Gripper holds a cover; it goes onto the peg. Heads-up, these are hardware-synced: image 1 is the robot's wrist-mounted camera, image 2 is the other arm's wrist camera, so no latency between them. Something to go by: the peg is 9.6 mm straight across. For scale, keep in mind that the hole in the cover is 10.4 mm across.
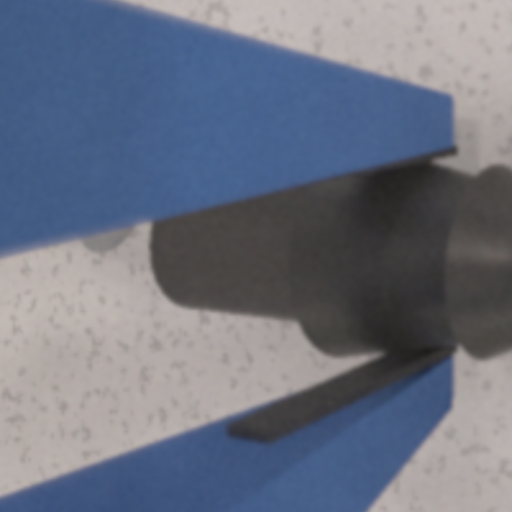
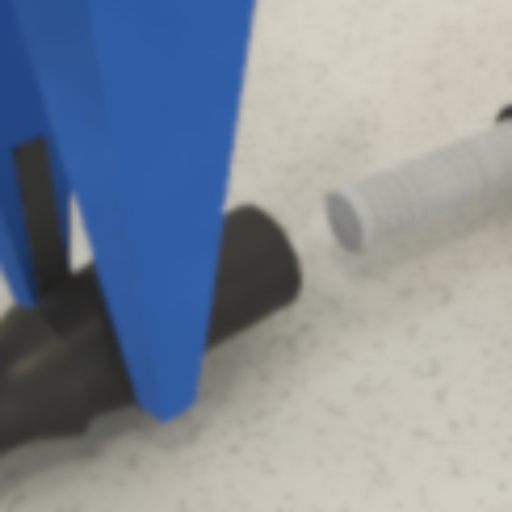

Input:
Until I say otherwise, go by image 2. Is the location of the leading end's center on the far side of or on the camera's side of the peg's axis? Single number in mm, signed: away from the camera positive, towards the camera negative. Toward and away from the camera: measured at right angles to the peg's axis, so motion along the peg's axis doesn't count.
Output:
0
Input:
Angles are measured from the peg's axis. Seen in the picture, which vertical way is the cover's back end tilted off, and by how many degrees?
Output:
Down, 4°
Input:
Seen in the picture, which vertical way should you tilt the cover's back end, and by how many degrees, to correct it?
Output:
Up, 4°
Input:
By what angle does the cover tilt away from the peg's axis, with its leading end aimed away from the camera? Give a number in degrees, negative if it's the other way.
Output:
+7
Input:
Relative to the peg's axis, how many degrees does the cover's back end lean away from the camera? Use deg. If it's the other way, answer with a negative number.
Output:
-7
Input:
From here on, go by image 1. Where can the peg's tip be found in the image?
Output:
(109, 210)
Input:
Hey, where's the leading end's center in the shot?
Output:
(200, 235)
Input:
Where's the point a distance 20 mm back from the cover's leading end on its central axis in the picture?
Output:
(355, 248)
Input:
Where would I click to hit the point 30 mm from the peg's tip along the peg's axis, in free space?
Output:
(331, 267)
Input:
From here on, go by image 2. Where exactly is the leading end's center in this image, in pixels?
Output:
(266, 254)
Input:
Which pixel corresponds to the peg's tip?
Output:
(344, 222)
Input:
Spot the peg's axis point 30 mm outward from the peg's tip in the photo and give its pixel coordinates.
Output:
(157, 301)
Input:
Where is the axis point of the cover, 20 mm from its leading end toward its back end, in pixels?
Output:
(148, 316)
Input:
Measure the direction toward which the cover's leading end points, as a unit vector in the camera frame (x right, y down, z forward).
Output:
[0.70, -0.41, 0.59]
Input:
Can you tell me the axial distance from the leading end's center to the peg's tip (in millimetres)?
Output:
13
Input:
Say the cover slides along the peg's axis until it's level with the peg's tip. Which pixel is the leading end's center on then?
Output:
(343, 221)
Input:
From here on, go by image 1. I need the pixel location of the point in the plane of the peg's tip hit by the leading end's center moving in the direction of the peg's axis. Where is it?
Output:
(109, 211)
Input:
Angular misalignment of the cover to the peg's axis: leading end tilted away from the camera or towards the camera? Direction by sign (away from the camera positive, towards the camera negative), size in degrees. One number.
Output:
+3
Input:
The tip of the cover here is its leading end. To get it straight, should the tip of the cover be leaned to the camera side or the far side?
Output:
Lean it 3° to the camera side.
